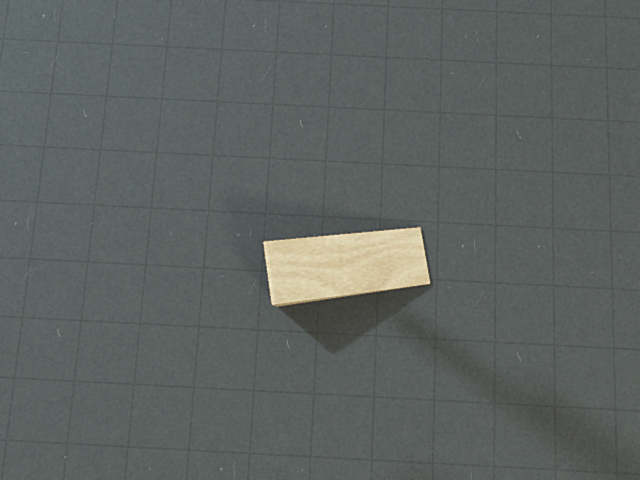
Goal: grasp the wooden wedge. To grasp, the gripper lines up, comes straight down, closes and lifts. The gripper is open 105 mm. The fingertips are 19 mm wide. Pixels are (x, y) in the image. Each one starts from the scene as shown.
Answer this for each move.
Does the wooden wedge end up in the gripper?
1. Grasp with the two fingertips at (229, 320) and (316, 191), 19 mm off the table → No.
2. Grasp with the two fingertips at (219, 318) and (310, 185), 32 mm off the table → No.
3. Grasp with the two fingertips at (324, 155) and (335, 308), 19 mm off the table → Yes.
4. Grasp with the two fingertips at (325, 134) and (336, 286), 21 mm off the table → No.
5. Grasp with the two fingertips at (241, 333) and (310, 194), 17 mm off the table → No.
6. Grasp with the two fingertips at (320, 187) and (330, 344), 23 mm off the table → Yes.
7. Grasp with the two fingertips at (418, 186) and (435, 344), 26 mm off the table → No.
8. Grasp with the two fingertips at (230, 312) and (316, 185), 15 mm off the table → No.
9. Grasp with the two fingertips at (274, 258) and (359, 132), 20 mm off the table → No.
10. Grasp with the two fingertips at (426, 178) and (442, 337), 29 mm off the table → No.
